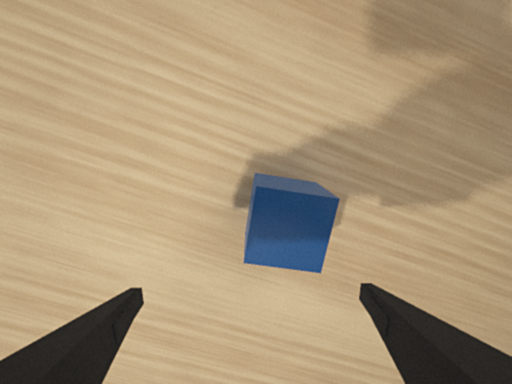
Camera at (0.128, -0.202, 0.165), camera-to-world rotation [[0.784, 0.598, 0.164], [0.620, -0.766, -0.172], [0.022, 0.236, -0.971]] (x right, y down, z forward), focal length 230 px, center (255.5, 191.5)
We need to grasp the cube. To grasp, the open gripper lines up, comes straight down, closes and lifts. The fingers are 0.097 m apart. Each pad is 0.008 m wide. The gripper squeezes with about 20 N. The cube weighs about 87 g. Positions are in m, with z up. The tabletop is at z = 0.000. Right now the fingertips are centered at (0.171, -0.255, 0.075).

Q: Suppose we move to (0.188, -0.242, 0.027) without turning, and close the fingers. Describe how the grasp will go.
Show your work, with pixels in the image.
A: Open fingertips: (209, 244) and (357, 242)
Their height above the table: 0.027 m
Way in: clear.
The fingers overlap it by 0.019 m from their tips.
Width at the pads: 0.047 m
Once gripped, the pads press on it head-on.
Weight: about 87 g
Center of mass: (284, 217), 0.018 m horizontally from the middle of where it's gripped
The pads can hold that.
Answer: It's held firmly, and lifts cleanly.

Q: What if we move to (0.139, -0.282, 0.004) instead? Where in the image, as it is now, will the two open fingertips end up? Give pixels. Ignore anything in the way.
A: (129, 232) and (260, 230)

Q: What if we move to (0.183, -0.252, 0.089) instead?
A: (156, 328) and (401, 322)

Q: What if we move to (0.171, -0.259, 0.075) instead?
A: (137, 302) and (352, 297)

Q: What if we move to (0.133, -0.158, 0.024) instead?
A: (218, 78) and (389, 78)

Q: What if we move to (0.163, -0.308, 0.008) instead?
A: (137, 277) and (264, 275)

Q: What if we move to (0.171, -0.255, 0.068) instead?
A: (150, 285) and (352, 281)

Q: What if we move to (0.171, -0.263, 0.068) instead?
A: (141, 296) and (340, 292)

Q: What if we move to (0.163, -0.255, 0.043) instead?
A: (155, 250) and (323, 247)
